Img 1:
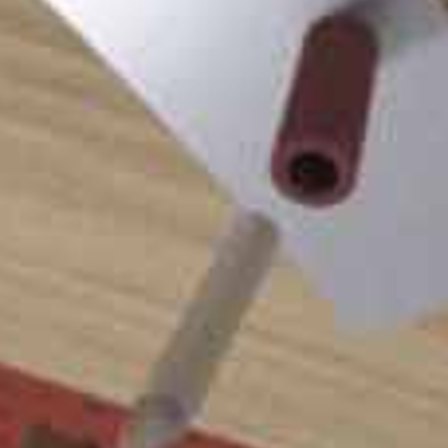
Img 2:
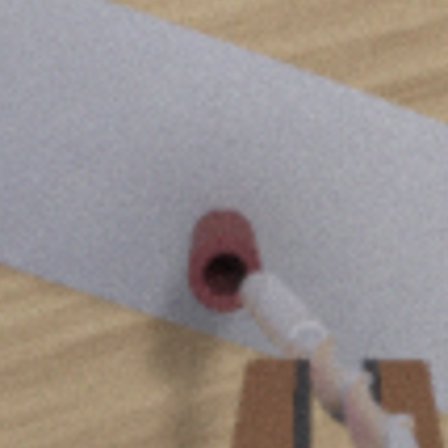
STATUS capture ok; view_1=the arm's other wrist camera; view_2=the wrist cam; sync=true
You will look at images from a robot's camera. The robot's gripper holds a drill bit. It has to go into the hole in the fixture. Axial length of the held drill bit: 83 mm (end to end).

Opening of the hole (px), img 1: [312, 174]
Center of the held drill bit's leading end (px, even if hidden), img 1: [259, 230]
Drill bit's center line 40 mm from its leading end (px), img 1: [155, 426]
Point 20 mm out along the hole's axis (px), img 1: [291, 261]
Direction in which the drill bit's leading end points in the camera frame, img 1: [0.42, -0.64, 0.64]
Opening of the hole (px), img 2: [225, 275]
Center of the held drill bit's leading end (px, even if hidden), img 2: [260, 292]
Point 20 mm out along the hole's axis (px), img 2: [226, 299]
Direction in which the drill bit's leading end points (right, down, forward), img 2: [-0.26, -0.26, 0.93]
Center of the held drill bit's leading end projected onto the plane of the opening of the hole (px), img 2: [256, 272]
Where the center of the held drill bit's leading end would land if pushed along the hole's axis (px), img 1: [279, 156]

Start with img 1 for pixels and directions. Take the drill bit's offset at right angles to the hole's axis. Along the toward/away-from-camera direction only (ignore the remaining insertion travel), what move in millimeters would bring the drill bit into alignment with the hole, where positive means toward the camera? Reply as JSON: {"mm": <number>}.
{"mm": -1.6}

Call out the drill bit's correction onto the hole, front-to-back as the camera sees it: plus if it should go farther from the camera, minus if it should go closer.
+1.6 mm
